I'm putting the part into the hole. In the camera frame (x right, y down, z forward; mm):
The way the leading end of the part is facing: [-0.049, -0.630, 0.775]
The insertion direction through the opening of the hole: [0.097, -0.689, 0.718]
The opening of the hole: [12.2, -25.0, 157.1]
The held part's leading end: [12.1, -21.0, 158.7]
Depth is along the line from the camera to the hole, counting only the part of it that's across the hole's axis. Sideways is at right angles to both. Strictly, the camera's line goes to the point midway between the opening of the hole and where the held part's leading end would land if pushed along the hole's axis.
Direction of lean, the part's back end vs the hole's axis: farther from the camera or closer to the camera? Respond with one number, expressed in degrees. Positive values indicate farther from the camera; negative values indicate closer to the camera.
-5

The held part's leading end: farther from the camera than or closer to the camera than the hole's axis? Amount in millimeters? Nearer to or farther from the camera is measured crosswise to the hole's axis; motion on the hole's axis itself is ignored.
4 mm farther

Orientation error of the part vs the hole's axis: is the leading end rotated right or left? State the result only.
Left
